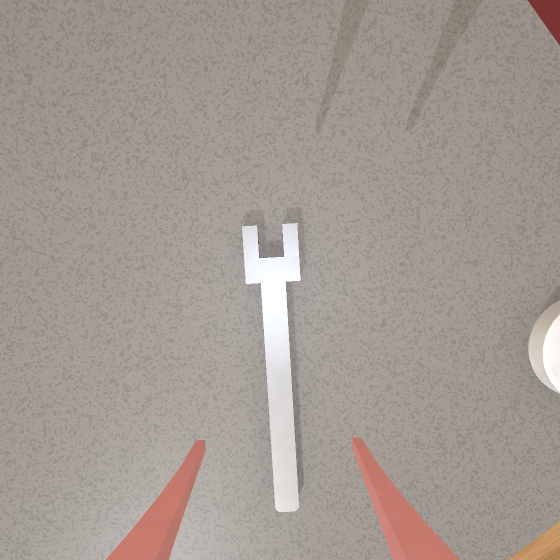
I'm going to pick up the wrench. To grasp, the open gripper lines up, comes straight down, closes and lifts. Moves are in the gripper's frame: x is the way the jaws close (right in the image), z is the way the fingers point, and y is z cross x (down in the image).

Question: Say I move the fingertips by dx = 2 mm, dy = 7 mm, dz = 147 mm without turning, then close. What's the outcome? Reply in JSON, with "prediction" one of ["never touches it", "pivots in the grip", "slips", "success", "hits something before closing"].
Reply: {"prediction": "success"}
